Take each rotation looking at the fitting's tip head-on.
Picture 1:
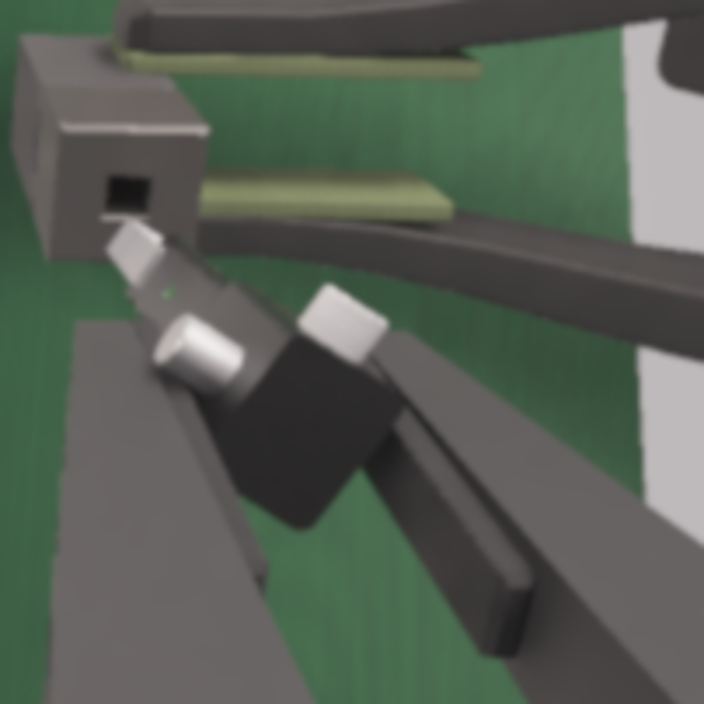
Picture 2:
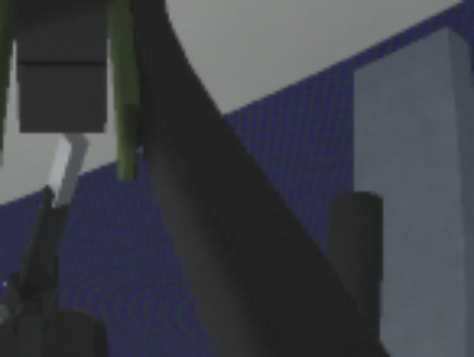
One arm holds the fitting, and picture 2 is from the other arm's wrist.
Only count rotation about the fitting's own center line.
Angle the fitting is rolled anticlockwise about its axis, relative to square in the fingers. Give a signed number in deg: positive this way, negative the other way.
31.2

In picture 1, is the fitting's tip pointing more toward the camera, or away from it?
Away

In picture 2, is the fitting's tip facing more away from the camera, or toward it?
Toward
